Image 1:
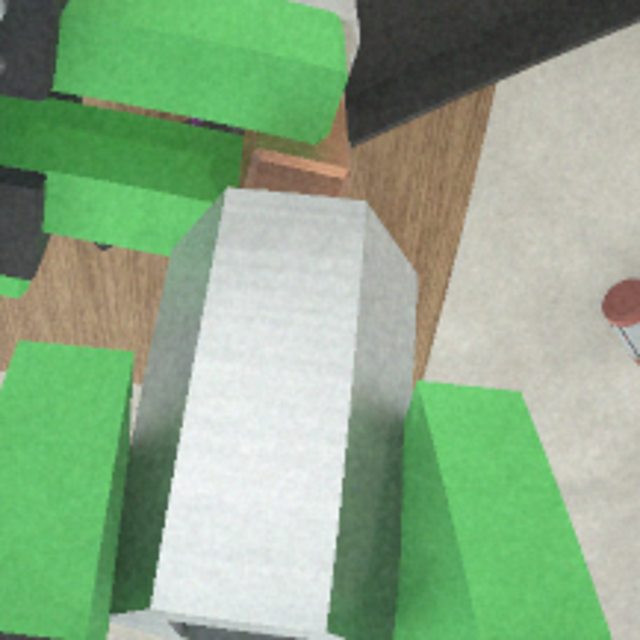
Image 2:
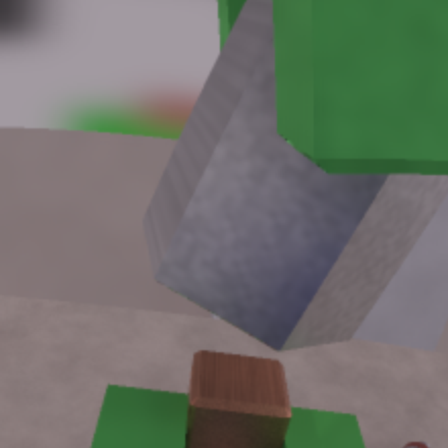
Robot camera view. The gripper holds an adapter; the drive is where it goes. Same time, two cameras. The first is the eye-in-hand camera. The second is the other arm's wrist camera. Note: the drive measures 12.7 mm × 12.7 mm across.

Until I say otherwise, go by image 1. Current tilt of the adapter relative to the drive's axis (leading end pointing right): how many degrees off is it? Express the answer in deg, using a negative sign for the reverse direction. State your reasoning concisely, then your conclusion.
Leading end at [294, 258]
30 mm back along its center line: [260, 513]
If it were straight, that would be at [289, 477]
The difference has a component of 28.5 px left
At about 10.67 px/mm, that's 28.5 / 10.67 = 2.7 mm
Its back end leans asin(2.7 / 30) = 5° that way, so its leading end points right
Final answer: +5

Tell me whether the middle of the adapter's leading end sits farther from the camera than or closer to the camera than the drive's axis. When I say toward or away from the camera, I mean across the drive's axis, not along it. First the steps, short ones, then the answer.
Image 1: leading end at [294, 258], drive at [291, 202]
Image 2: leading end at [244, 280], drive at [241, 376]
Let g be the gap along the axis, d the offset away from image 1's camera, and s the offset to the right in image 1
s ≈ 0.5 mm
In image 1 it looks 6.4 mm out along the axis: 0.59 g + 0.81 d = 6.4
In image 2 it looks 11.1 mm out along the axis: 0.84 g + 0.21 d + 0.5 s = 11.1
Solving: g = 13.4 mm, d = -1.8 mm
Final answer: closer

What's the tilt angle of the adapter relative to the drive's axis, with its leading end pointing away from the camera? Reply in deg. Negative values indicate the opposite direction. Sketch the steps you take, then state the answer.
Leading end at [294, 258]
30 mm back along its center line: [260, 513]
If it were straight, that would be at [289, 477]
The difference has a component of 48.2 px farther from the camera
At about 5.83 px/mm, that's 48.2 / 5.83 = 8.3 mm
Its back end leans asin(8.3 / 30) = 16° that way, so its leading end points closer to the camera
Final answer: -16

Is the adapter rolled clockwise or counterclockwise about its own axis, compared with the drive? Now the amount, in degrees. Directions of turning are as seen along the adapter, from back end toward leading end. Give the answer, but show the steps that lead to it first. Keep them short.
Across its leading end, its midline runs from [179, 248] to [410, 271]
Matched to the drive, that would run from [179, 233] to [403, 285]
So it's rolled about 13° counterclockwise
Final answer: 13 degrees counterclockwise
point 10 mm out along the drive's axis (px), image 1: [290, 252]
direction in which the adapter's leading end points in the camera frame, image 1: [0.14, -0.90, 0.41]
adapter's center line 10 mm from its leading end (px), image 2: [284, 207]
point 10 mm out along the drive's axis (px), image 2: [255, 308]
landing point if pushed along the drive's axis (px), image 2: [226, 374]
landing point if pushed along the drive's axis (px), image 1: [295, 190]
